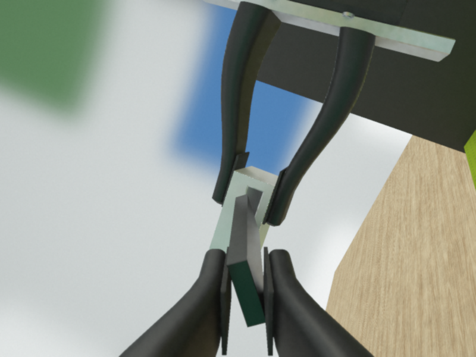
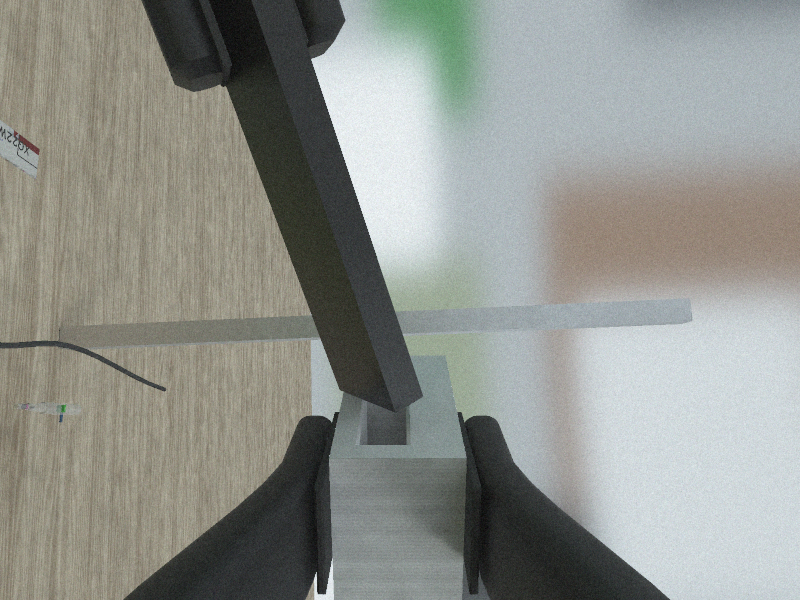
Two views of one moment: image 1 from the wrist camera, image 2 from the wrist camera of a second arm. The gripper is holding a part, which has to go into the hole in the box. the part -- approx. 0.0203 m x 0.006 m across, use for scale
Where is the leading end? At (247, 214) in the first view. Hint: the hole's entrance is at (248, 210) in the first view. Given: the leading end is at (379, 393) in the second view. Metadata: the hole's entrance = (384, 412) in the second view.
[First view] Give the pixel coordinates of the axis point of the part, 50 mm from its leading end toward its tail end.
(247, 257)

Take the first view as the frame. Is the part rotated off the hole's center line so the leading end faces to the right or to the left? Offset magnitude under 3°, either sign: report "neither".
Left

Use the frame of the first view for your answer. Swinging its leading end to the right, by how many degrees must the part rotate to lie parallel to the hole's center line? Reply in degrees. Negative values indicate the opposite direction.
17

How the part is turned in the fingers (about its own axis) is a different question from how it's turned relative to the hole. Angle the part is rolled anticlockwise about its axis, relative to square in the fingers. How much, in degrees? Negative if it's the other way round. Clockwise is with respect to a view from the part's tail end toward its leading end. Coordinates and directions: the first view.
16

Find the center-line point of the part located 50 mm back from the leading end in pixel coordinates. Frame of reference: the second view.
(283, 122)

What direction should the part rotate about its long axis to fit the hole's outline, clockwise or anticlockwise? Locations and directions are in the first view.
Clockwise

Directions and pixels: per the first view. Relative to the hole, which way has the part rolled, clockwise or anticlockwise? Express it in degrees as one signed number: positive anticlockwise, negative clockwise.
35

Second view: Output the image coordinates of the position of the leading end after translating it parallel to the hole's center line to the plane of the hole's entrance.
(379, 409)

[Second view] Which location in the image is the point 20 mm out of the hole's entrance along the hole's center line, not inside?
(384, 307)

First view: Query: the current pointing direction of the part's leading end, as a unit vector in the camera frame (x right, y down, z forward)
[0.03, -0.20, 0.98]

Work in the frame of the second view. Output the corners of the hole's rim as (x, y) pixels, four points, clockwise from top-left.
(366, 387), (406, 387), (407, 443), (359, 443)

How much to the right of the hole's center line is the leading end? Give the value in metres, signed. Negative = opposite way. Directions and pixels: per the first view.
0.001

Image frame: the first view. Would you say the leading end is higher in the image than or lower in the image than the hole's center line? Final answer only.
Lower

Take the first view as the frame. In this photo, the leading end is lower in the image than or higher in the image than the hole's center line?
Lower

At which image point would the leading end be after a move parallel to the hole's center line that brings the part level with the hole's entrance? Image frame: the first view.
(249, 213)

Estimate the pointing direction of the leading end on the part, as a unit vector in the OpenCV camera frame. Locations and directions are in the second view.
[0.30, 0.92, 0.26]

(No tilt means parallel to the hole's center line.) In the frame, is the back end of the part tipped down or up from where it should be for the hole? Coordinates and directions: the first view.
down

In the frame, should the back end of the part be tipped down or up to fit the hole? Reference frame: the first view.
up

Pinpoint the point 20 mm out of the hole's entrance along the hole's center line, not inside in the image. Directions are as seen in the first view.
(235, 218)

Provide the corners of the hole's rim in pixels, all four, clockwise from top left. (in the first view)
(248, 186), (262, 192), (248, 233), (234, 227)
